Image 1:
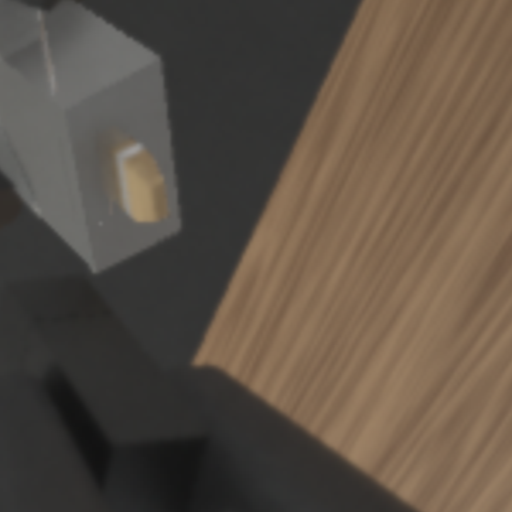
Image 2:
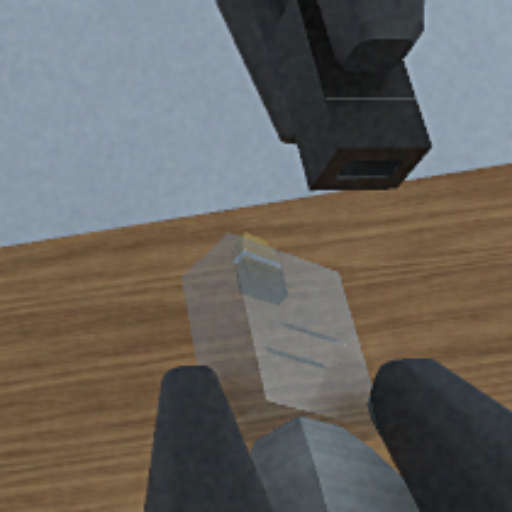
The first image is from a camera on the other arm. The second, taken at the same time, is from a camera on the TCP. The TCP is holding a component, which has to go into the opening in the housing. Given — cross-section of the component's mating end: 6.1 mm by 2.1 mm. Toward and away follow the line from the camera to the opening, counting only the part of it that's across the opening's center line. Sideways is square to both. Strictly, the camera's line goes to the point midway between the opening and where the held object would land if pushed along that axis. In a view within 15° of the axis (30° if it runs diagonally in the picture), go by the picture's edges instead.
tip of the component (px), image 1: (160, 202)
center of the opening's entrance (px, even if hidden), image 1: (33, 335)
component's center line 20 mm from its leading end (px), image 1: (54, 112)
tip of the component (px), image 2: (251, 238)
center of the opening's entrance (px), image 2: (368, 169)
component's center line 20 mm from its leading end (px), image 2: (283, 372)
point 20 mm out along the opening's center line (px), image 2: (413, 320)
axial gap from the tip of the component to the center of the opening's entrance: 2.0 mm
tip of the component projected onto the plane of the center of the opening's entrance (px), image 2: (248, 226)
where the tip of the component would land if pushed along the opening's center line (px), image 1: (170, 211)
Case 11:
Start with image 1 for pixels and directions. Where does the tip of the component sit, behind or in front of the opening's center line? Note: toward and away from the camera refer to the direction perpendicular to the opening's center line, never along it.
in front
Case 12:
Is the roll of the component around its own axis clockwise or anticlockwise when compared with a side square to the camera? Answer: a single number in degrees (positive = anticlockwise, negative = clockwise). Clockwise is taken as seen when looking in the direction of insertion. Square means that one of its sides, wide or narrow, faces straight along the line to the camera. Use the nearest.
30
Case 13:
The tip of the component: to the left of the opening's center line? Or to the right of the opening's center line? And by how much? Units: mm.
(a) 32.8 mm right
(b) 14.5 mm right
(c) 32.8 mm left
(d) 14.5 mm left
b
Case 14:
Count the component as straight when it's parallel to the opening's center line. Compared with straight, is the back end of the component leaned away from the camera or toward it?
Toward the camera
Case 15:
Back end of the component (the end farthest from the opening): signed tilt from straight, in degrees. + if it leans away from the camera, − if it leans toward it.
-6°
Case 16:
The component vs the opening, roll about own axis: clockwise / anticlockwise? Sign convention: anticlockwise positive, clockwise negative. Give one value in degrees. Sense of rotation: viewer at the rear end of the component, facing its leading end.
-22
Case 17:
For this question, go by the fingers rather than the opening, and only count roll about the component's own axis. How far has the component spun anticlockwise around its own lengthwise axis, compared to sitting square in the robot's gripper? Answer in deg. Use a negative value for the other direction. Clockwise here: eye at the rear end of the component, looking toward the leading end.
-29
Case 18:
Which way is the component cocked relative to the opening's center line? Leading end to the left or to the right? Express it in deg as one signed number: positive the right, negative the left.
3
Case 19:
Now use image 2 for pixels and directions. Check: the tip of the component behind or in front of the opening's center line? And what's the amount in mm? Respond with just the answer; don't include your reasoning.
2.7 mm behind
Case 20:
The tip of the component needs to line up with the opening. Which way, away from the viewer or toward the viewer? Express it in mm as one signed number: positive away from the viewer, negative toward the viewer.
-2.7
